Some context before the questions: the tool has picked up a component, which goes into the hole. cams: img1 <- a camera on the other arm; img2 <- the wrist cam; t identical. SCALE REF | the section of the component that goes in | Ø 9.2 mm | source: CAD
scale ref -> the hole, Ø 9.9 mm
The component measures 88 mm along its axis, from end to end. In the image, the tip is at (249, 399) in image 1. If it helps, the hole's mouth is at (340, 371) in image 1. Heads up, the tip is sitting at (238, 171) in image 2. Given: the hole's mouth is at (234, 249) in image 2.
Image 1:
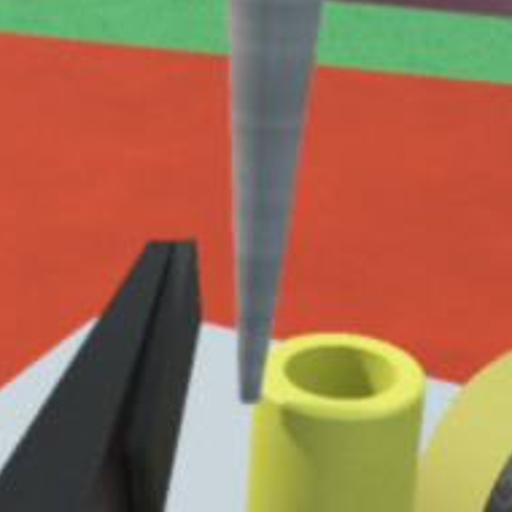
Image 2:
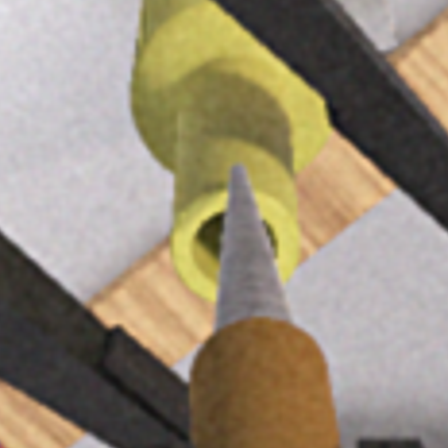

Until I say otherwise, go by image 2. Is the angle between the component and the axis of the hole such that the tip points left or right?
Left

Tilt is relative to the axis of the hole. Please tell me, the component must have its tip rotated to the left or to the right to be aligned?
To the right.

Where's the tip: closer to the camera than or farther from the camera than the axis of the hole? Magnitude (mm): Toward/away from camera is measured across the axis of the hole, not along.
Closer, 10 mm

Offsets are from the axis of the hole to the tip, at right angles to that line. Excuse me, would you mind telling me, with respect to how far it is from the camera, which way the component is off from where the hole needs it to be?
Too near the camera

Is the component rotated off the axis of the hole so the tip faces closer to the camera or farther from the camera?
Closer

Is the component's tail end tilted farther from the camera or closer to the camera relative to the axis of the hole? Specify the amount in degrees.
Farther, 2.0°
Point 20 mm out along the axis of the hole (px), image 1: (358, 150)
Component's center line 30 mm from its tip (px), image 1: (273, 38)
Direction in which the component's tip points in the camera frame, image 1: [-0.08, 0.97, 0.24]
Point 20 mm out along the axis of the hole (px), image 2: (235, 328)
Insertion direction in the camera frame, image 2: [-0.04, -0.41, 0.91]
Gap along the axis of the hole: 0 mm
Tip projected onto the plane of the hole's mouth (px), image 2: (238, 170)
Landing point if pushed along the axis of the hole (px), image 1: (249, 401)
